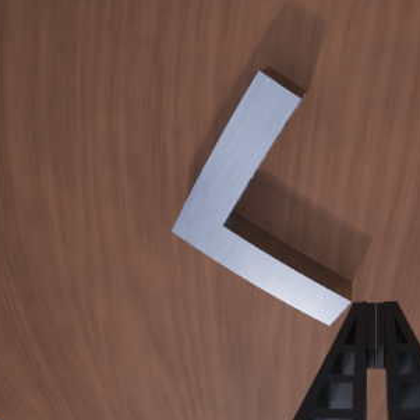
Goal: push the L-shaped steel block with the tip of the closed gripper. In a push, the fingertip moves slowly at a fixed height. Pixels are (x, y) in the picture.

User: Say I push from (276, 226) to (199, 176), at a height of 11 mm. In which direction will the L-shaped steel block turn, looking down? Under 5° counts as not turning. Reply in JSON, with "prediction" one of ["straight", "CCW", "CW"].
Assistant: {"prediction": "straight"}
